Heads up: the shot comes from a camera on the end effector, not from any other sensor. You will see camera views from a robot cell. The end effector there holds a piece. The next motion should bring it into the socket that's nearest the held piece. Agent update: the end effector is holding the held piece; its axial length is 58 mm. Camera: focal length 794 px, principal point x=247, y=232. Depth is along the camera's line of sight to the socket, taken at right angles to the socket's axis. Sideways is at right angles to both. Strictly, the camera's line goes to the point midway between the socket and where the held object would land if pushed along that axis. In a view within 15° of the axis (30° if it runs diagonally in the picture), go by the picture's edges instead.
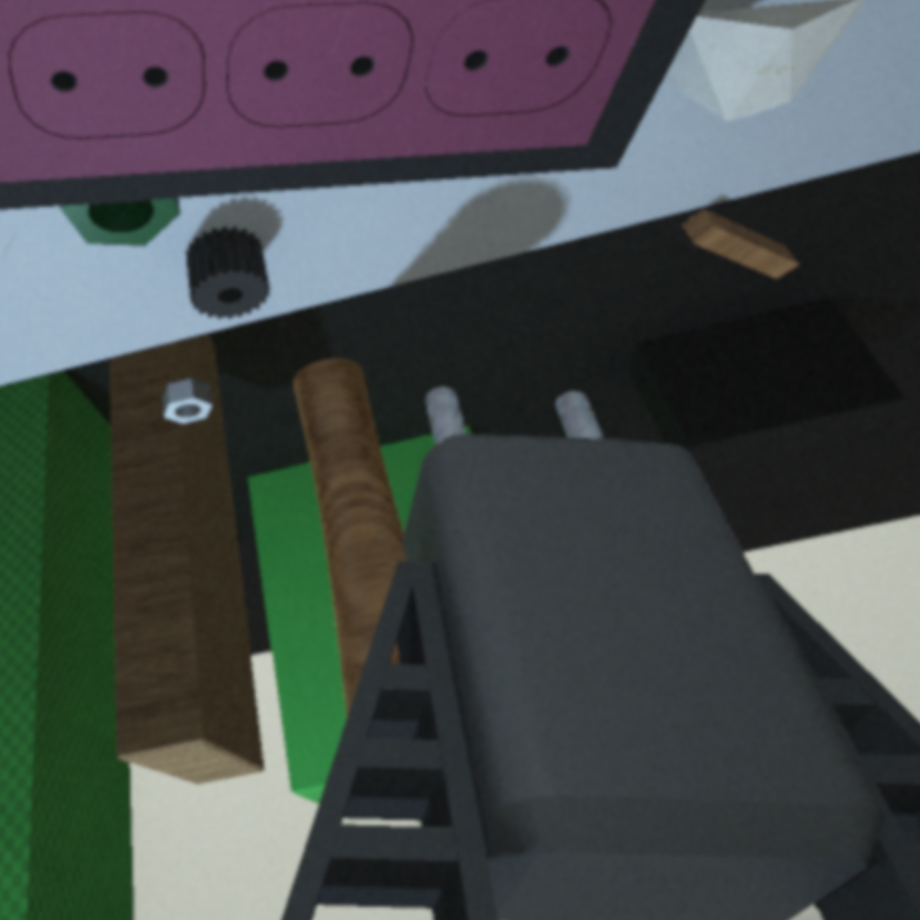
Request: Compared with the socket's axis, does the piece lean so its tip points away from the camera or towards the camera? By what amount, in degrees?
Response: 14.7° away

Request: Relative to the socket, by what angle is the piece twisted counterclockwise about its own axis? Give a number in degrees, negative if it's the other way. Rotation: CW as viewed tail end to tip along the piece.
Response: -0.4

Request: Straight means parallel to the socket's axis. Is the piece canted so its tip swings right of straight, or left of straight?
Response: Right

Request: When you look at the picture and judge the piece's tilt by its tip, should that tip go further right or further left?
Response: The tip should go further left.

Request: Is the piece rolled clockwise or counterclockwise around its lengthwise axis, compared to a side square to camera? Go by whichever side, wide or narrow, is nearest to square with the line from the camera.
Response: Clockwise

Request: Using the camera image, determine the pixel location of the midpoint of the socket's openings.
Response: x=319, y=68

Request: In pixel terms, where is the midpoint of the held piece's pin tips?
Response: x=505, y=397

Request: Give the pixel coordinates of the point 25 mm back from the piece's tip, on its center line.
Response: x=555, y=554

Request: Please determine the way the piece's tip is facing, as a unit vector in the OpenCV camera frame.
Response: [0.02, -0.59, 0.81]

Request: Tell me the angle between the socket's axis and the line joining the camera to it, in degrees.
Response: 39.0

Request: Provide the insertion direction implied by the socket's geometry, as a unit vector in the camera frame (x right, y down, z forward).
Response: [-0.13, -0.74, 0.65]

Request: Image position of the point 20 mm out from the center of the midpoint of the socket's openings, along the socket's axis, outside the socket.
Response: x=338, y=129

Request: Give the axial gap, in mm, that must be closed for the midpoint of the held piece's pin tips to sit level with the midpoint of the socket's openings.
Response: 83.5 mm

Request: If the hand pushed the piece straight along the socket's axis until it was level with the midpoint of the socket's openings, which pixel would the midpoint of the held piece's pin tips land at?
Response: x=372, y=55
